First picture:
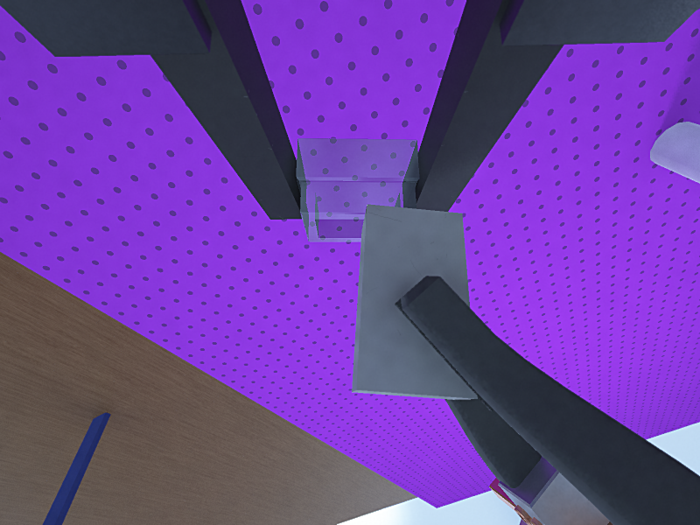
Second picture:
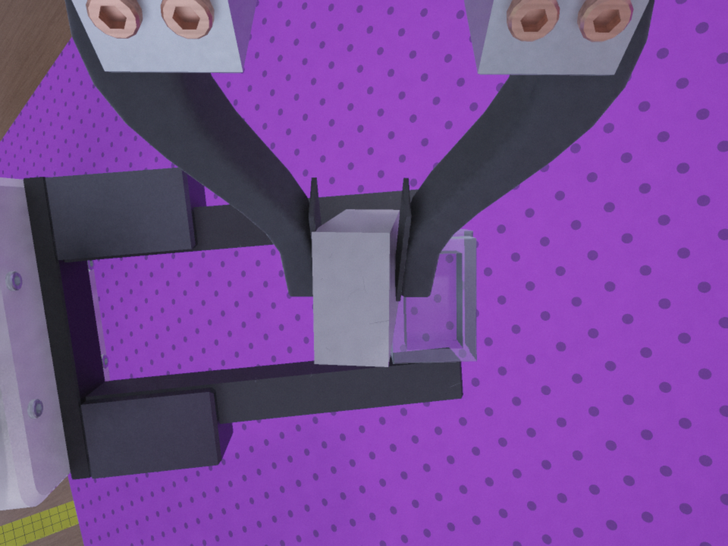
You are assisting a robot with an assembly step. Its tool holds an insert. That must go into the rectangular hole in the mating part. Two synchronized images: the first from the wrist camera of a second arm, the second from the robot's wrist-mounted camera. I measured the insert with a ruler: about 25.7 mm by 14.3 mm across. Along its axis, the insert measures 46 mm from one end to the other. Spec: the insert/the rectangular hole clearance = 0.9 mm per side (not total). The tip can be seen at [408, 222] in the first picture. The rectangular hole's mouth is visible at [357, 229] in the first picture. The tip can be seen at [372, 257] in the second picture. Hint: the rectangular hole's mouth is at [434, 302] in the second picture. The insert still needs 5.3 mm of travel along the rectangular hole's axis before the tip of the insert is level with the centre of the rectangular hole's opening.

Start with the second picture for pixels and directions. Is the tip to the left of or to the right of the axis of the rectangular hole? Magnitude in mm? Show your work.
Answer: Tip at [372, 257], rectangular hole at [434, 302]
Gap along the axis ≈ 5.3 mm
Pushed straight in, it lands at [372, 255]
Its miss has a component of 62.5 px to the left
Scale that way ≈ 3.53 px/mm
Offset = 62.5 / 3.53 = 17.7 mm
Answer: 17.7 mm left

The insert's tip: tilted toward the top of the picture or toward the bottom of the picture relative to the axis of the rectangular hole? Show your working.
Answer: Tip at [372, 257]
30 mm back along its center line: [360, 281]
If it were straight, that would be at [375, 270]
The difference has a component of 11.6 px toward the bottom of the picture
At about 4.6 px/mm, that's 11.6 / 4.6 = 2.5 mm
Its rear end leans asin(2.5 / 30) = 5° that way, so its tip points toward the top of the picture
Answer: up

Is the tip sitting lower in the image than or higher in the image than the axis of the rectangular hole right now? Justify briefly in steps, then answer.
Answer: Tip at [372, 257], rectangular hole at [434, 302]
Gap along the axis ≈ 5.3 mm
Pushed straight in, it lands at [372, 255]
Its miss has a component of 46.9 px toward the top of the picture
Scale that way ≈ 3.5 px/mm
Offset = 46.9 / 3.5 = 13.4 mm
Answer: higher

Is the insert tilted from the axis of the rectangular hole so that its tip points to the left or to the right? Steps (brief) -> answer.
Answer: Tip at [372, 257]
30 mm back along its center line: [360, 281]
If it were straight, that would be at [375, 270]
The difference has a component of 15.5 px to the left
At about 4.64 px/mm, that's 15.5 / 4.64 = 3.3 mm
Its rear end leans asin(3.3 / 30) = 6° that way, so its tip points to the right
Answer: right
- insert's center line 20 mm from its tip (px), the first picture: [409, 288]
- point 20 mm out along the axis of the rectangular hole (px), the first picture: [358, 286]
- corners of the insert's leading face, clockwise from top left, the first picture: [366, 204], [462, 213], [444, 238], [361, 230]
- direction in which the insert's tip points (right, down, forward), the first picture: [0.07, -0.92, 0.40]
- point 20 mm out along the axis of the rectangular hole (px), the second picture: [445, 316]
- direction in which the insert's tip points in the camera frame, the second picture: [0.10, -0.21, 0.97]
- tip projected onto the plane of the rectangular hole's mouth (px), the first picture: [407, 205]
